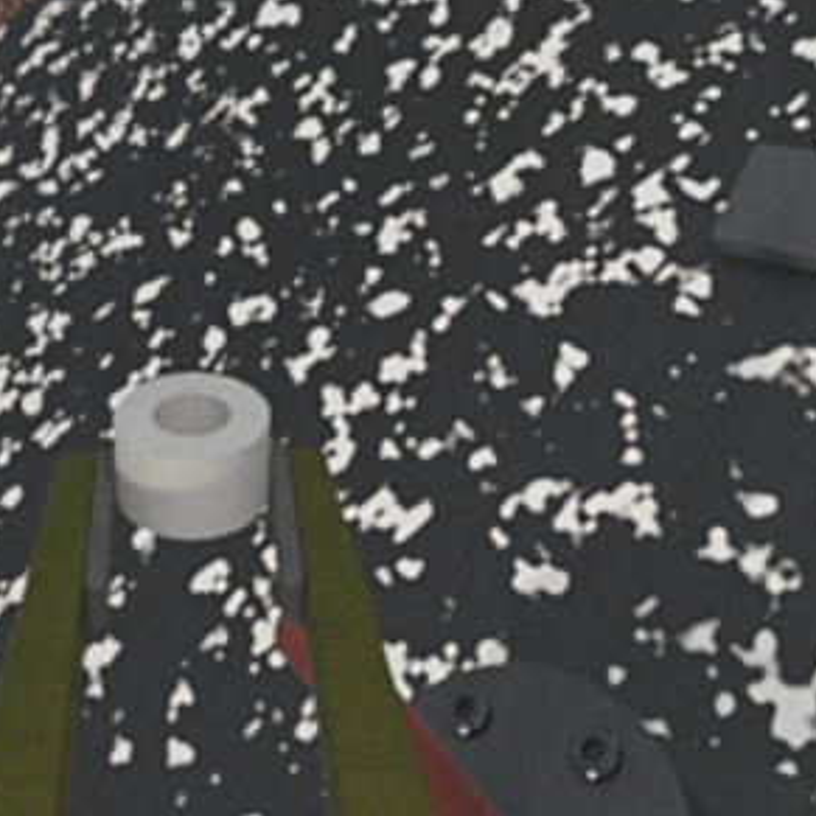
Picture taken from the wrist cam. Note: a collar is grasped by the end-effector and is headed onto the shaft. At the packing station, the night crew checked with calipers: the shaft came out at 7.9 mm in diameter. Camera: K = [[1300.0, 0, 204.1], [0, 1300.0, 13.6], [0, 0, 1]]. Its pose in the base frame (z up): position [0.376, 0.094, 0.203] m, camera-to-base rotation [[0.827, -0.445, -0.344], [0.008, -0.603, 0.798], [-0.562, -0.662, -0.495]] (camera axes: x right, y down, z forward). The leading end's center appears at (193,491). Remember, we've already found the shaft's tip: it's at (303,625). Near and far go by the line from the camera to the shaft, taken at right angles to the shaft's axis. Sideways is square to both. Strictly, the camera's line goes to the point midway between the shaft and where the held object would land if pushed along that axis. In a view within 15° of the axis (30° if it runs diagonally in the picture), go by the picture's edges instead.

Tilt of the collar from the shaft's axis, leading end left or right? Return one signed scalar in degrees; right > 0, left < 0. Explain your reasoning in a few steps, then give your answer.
Leading end at (193,491)
10 mm back along its center line: (191,410)
If it were straight, that would be at (145,434)
The difference has a component of 50.8 px right
At about 9.61 px/mm, that's 50.8 / 9.61 = 5.3 mm
Its tail end leans asin(5.3 / 10) = 32° that way, so its leading end points left
=> -32
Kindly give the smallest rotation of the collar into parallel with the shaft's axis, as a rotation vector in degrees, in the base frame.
[17, -27, 2]
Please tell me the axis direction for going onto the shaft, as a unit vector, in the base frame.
[-0.07, -0.12, -0.99]
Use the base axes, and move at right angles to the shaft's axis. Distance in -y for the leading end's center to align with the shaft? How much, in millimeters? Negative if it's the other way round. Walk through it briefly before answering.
Move right ≈ 0.0 mm, along [0.82, 0.56, -0.13]
Move away from the camera ≈ 0.0 mm, along [-0.57, 0.82, -0.06]
y: 0.0 × 0.56 + 0.0 × 0.82 = 0.0 mm
=> 0.0
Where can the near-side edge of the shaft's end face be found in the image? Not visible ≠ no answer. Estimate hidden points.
(320,646)
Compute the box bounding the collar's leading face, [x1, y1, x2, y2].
[116, 447, 269, 541]
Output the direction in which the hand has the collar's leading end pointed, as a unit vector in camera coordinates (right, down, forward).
[0.01, 0.97, 0.26]
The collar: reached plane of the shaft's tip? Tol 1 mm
no
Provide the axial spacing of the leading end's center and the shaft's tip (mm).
25.8
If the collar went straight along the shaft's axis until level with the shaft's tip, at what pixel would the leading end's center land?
(303,625)
